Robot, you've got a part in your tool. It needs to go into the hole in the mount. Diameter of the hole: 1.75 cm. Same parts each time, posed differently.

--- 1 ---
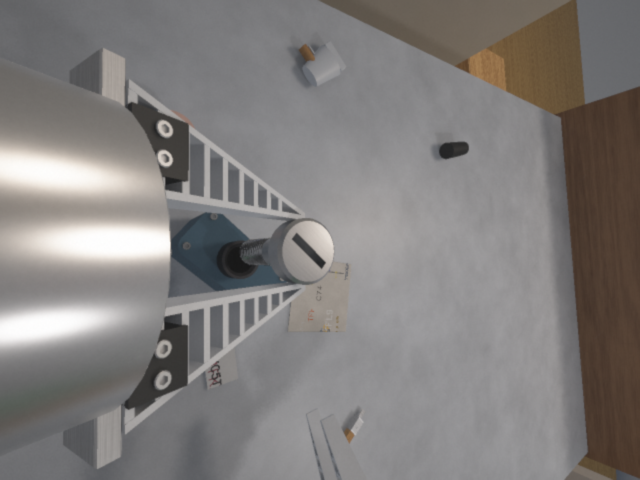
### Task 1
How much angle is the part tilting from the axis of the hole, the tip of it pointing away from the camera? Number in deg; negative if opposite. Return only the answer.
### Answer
0.0

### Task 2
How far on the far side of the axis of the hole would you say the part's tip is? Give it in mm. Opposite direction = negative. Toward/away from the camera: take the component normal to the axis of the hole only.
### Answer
3.0
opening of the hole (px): [241, 259]
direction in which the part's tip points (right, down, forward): [-0.56, 0.04, 0.83]

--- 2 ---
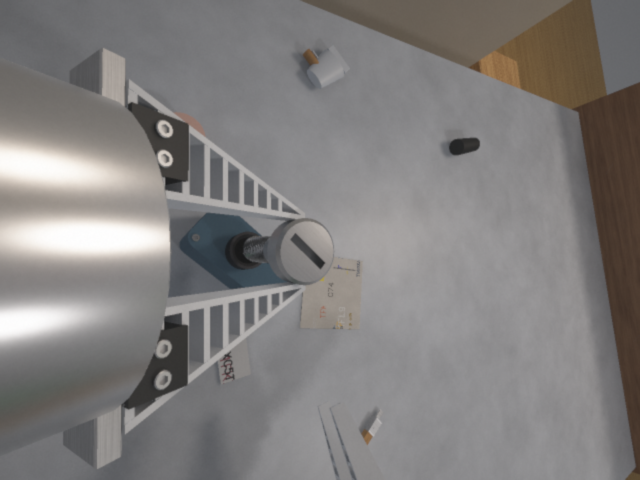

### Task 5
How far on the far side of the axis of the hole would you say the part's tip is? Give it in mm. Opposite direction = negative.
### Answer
0.2
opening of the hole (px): [248, 250]
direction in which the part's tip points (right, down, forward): [-0.53, 0.01, 0.85]

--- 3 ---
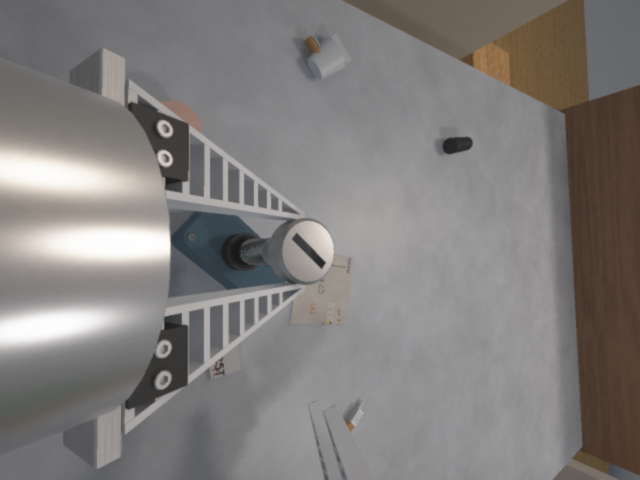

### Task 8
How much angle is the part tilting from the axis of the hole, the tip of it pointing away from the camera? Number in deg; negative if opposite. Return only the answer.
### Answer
0.0

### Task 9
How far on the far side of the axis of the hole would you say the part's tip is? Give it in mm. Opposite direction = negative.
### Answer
0.0
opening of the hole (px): [246, 251]
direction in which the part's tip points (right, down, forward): [-0.56, 0.04, 0.83]

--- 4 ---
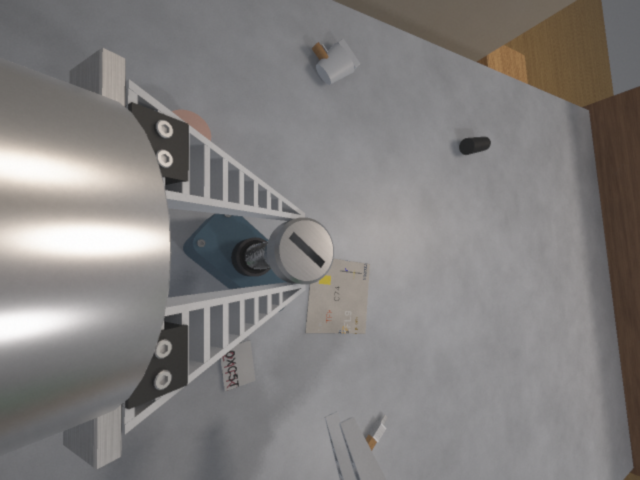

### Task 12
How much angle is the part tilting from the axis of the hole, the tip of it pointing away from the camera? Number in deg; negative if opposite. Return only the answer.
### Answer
0.1

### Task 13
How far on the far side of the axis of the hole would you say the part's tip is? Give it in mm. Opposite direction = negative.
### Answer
0.1
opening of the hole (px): [256, 256]
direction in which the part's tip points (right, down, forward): [-0.51, 0.09, 0.86]

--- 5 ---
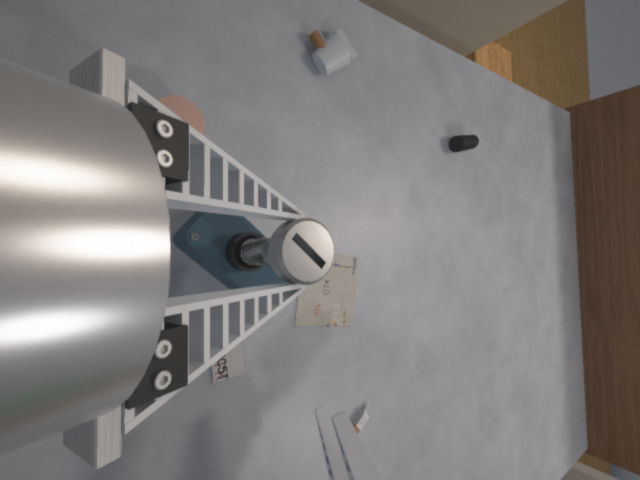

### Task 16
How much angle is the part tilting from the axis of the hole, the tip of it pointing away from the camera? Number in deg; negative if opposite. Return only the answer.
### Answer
0.0

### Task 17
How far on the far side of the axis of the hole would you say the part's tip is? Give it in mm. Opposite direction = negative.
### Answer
0.1
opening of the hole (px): [250, 251]
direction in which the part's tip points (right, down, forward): [-0.56, 0.03, 0.83]

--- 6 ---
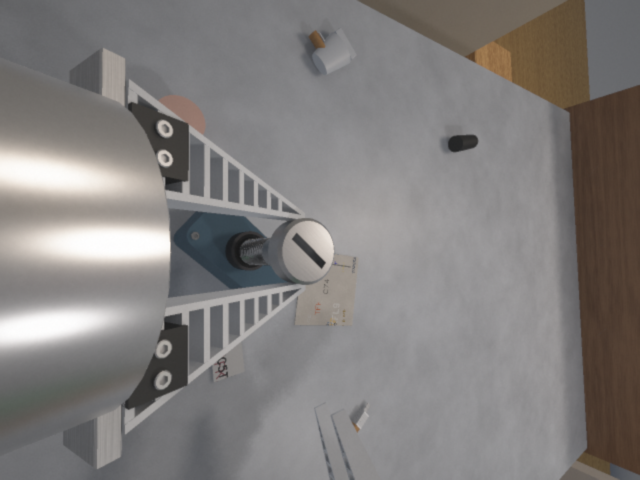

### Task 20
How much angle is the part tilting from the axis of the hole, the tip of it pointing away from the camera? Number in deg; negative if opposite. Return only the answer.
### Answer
0.0

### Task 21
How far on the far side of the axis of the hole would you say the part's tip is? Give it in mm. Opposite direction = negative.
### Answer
-0.3
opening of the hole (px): [250, 250]
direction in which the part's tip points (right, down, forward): [-0.56, 0.04, 0.83]

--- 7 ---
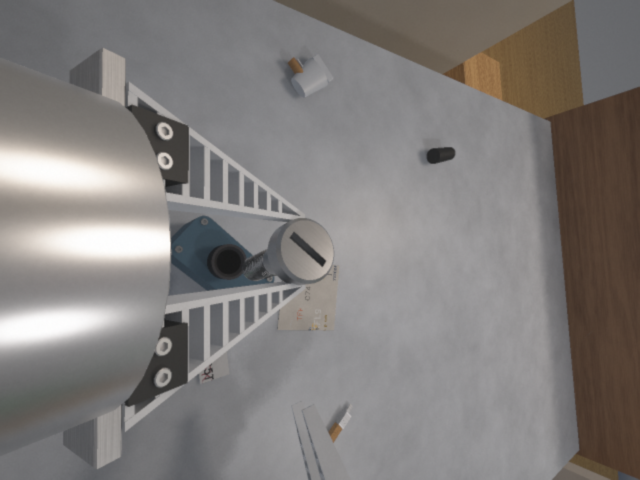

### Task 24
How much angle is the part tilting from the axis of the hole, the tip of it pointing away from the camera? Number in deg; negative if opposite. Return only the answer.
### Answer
1.5

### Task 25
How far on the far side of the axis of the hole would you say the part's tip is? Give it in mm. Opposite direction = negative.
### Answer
5.5
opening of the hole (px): [229, 261]
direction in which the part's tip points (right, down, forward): [-0.53, 0.20, 0.82]

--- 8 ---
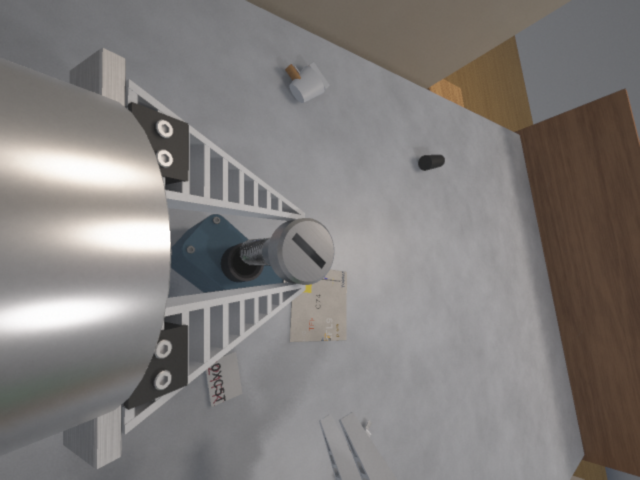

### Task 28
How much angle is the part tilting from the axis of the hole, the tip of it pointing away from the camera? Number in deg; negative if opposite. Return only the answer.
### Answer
5.8

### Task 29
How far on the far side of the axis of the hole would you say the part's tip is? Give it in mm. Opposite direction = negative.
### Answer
1.6
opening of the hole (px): [246, 261]
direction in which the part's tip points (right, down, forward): [-0.56, 0.04, 0.83]
